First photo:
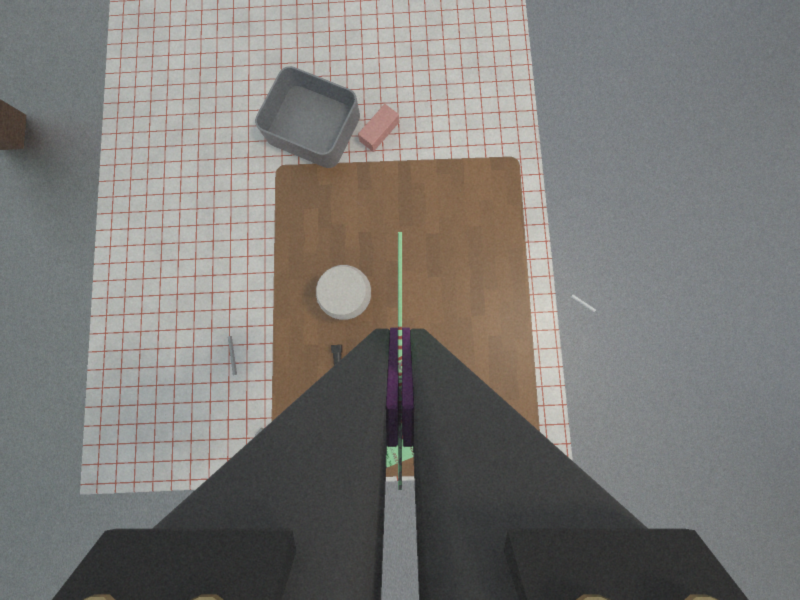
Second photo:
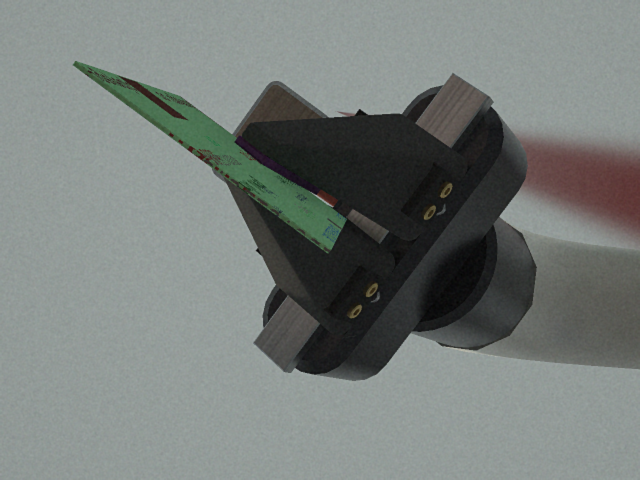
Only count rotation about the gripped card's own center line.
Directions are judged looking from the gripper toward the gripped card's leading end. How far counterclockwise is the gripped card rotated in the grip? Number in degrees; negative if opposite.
0
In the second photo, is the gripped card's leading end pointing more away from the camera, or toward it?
toward
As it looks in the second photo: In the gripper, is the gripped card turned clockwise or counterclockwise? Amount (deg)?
0 deg
